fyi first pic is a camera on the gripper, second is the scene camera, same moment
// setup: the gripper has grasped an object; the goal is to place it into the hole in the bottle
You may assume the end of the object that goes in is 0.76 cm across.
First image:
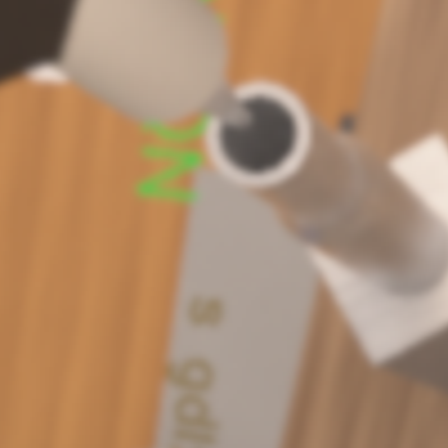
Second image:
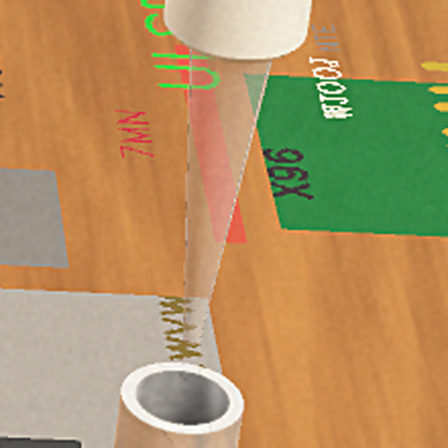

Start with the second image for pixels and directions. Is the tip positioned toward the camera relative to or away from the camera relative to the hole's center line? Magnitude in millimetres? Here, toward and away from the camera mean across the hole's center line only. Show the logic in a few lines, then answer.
The second image: tip at [191, 340], hole at [182, 397]
The first image: tip at [244, 120], hole at [257, 134]
Let g be the gap along the axis, d the offset away from the second image's camera, and s the offset to the right in the second image
s ≈ 0.1 mm
In the second image it looks 5.3 mm out along the axis: 0.83 g + 0.56 d = 5.3
In the first image it looks -0.3 mm across the axis (down is positive): 0.94 d + 0.35 s = -0.3
Solving: g = 6.6 mm, d = -0.4 mm
=> 0.4 mm toward
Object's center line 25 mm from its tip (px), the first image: [183, 73]
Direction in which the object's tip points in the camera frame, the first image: [0.36, 0.16, 0.92]
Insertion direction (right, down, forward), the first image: [0.36, 0.17, 0.92]
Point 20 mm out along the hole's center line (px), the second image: [207, 214]
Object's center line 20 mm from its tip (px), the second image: [217, 153]
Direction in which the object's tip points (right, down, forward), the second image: [-0.06, 0.88, 0.47]
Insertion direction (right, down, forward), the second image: [-0.06, 0.88, 0.48]
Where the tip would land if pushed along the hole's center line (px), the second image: [183, 400]
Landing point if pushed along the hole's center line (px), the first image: [258, 130]

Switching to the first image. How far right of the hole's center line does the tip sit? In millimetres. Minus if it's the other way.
0.0

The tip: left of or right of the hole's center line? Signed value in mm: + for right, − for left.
0.0
